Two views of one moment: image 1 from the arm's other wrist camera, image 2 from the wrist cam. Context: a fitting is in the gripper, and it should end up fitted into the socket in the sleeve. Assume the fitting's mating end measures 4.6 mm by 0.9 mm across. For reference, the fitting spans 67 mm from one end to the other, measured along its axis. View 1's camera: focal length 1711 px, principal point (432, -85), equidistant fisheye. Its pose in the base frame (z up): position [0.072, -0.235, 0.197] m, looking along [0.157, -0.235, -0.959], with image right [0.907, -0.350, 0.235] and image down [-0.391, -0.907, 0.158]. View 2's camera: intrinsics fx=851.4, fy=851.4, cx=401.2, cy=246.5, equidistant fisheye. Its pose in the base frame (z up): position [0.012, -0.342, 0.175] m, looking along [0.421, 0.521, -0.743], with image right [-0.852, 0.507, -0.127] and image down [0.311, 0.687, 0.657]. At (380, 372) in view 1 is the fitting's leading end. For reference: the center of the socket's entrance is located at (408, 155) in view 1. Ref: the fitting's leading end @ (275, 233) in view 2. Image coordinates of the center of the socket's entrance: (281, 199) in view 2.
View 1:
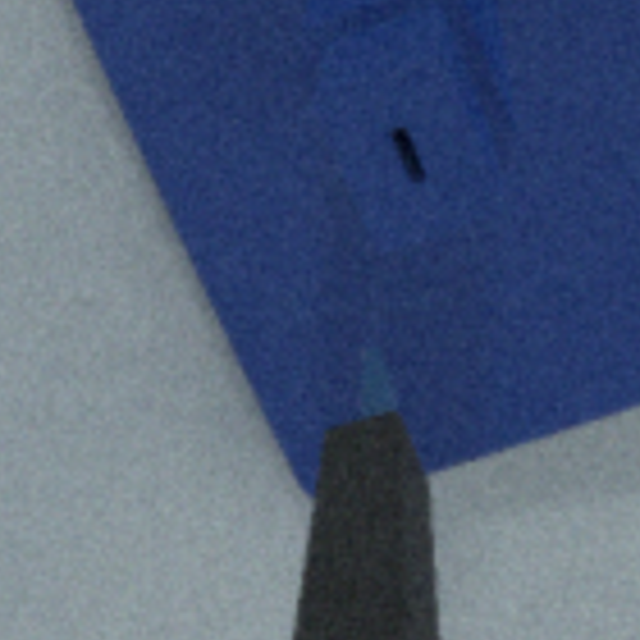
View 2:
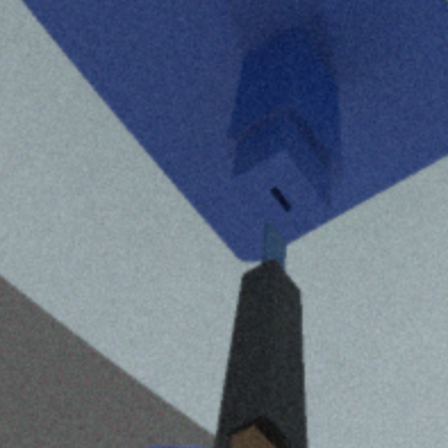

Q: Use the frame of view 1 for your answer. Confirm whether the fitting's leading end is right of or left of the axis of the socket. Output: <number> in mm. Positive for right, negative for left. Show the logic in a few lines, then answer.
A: Tip at (380, 372), socket at (408, 155)
Gap along the axis ≈ 22.1 mm
Pushed straight in, it lands at (386, 239)
Its miss has a component of 20.2 px left
Scale that way ≈ 12.31 px/mm
Offset = 20.2 / 12.31 = 1.6 mm
Answer: -1.6

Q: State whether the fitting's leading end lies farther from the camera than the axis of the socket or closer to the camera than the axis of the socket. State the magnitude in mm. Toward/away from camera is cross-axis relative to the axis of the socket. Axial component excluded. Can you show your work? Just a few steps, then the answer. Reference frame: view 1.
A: View 1: tip at (380, 372), socket at (408, 155)
View 2: tip at (275, 233), socket at (281, 199)
Let g be the gap along the axis, d the offset away from view 1's camera, and s the offset to the right in view 1
s ≈ -1.6 mm
In view 1 it looks 15.4 mm out along the axis: 0.38 g + 0.92 d + 0.01 s = 15.4
In view 2 it looks 4.8 mm out along the axis: 0.52 g - 0.82 d + 0.24 s = 4.8
Solving: g = 22.0 mm, d = 7.7 mm
Answer: farther, 7.7 mm
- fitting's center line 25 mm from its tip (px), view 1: (372, 583)
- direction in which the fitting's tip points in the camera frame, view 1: [-0.01, -0.25, 0.97]
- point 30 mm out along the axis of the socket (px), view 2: (274, 312)
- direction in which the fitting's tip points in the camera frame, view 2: [-0.08, -0.56, 0.82]
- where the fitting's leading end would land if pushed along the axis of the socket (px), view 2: (281, 158)

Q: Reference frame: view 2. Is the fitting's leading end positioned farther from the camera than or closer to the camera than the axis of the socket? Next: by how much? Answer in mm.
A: closer, 7.7 mm

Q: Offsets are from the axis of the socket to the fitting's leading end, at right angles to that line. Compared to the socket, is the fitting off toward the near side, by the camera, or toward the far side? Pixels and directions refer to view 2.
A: Toward the near side, 7.7 mm.
